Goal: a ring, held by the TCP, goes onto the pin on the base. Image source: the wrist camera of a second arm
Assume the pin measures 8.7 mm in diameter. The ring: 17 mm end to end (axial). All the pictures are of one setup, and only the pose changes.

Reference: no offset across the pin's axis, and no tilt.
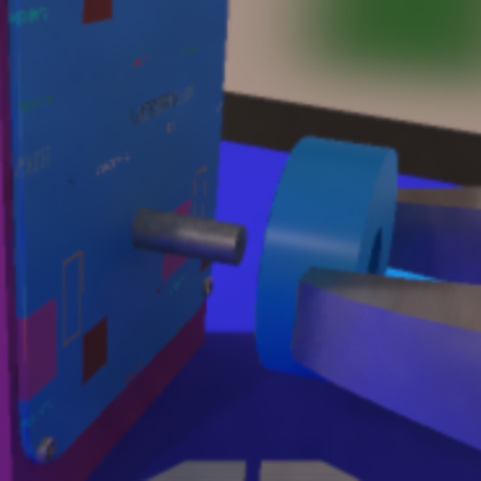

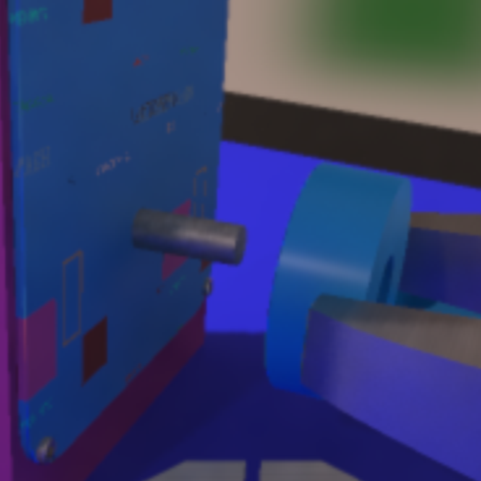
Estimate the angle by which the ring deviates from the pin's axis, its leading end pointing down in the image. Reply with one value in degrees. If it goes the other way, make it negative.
-2

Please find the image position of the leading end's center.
(301, 276)

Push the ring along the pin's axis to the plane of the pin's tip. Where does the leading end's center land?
(242, 265)

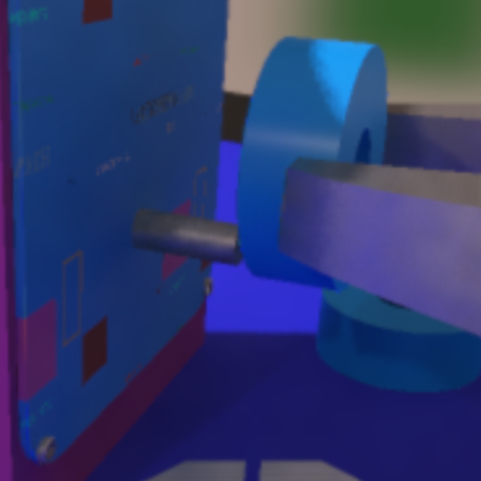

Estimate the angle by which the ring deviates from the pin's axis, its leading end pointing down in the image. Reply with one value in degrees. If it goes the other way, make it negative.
1

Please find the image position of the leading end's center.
(275, 159)

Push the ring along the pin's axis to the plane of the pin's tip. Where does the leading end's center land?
(250, 156)

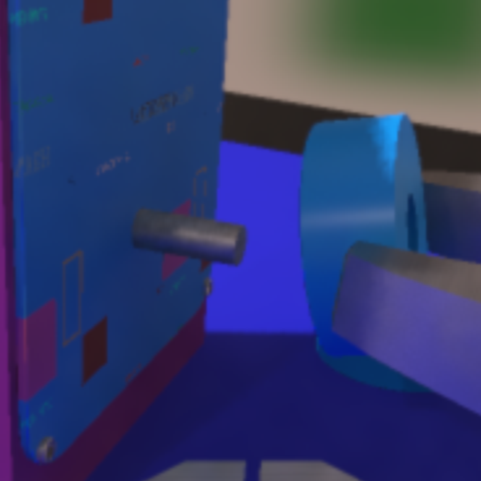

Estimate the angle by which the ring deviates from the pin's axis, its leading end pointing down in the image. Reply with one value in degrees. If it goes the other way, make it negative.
13

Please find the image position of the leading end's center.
(327, 240)

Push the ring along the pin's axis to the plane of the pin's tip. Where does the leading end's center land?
(247, 227)

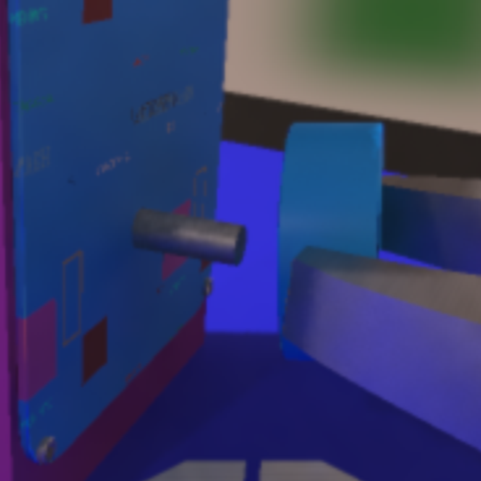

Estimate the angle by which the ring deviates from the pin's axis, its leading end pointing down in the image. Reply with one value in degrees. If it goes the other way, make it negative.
8

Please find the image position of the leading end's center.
(291, 242)

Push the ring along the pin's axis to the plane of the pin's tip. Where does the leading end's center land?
(241, 234)
